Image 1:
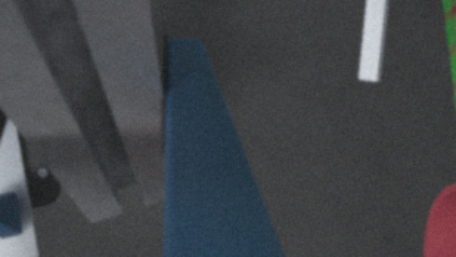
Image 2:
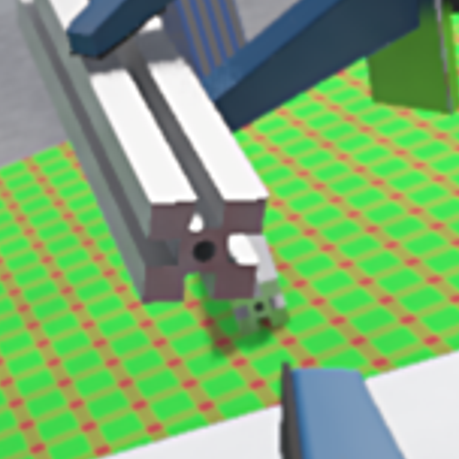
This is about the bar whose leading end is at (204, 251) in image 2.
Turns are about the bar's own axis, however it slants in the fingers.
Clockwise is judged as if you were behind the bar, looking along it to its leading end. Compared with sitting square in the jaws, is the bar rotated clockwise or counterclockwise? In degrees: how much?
Counterclockwise, 17.3°

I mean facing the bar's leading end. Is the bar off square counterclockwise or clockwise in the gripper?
Clockwise

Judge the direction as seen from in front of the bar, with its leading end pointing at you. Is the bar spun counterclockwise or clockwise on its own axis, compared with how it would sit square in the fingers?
Clockwise

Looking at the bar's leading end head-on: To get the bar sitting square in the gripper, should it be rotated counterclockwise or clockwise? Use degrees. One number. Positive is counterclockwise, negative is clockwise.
17.3
